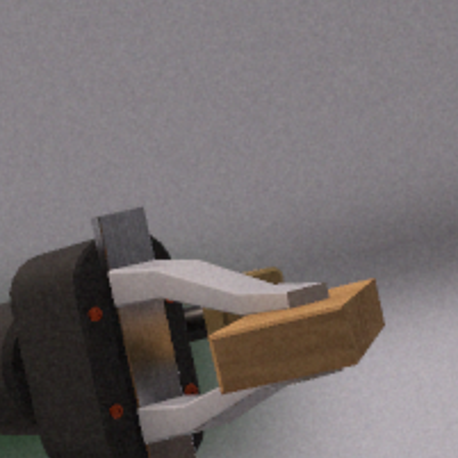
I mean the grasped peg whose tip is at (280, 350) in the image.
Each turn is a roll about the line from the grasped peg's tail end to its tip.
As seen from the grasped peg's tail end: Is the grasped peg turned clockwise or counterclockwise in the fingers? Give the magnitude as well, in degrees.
Clockwise, 1 degree
